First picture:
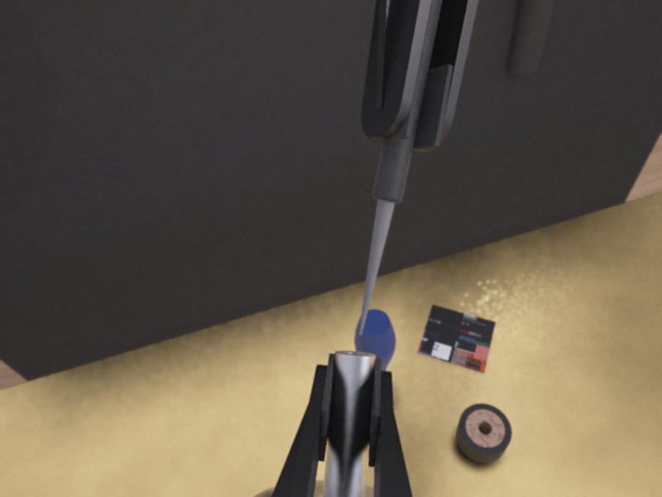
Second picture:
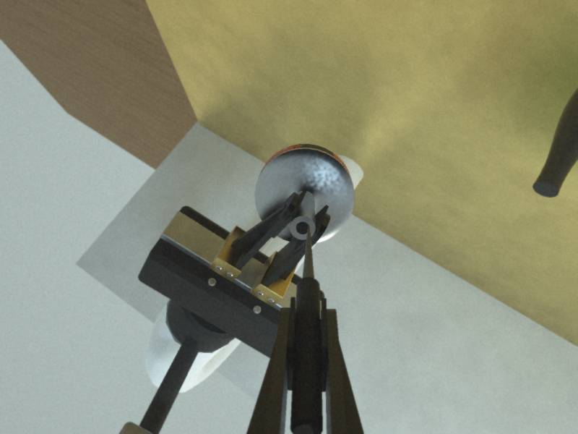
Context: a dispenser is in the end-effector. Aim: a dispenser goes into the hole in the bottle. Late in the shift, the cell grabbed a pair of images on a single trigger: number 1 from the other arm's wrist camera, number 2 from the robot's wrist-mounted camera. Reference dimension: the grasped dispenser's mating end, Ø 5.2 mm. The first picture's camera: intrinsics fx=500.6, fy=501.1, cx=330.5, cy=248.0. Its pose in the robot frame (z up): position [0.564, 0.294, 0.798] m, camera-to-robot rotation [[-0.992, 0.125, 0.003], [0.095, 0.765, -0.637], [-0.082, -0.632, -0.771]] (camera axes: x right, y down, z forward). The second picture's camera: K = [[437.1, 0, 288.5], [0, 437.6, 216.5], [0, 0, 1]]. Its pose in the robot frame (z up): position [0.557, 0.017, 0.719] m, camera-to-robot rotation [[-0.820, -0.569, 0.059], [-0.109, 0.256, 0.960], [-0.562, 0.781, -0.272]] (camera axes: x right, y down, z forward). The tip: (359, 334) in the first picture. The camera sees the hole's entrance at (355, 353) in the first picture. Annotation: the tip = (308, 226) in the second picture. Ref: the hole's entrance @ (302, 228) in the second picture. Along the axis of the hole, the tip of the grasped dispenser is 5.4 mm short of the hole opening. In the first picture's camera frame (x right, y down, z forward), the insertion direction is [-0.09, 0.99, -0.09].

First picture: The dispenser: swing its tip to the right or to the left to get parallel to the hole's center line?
Right
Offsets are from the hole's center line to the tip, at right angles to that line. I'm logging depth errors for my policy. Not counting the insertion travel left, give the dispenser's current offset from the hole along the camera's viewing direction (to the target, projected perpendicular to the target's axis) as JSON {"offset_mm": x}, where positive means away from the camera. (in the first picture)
{"offset_mm": 4.0}
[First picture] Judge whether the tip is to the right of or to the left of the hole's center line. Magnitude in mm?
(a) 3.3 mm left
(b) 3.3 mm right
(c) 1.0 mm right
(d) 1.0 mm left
c
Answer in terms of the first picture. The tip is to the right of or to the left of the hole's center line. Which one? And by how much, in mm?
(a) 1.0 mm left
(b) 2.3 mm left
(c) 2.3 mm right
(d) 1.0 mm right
d
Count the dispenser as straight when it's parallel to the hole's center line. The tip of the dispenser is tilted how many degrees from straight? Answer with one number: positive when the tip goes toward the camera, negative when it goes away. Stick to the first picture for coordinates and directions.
-9°
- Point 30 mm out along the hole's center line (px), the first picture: (363, 254)
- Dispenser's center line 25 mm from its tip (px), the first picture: (375, 255)
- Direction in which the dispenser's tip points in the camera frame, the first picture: [-0.19, 0.98, 0.08]
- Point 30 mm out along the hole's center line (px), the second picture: (301, 253)
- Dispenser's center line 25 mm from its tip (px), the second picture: (308, 258)
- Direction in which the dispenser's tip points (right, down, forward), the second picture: [0.05, -0.52, 0.85]
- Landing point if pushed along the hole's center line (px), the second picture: (309, 222)
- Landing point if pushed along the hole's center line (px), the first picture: (358, 352)
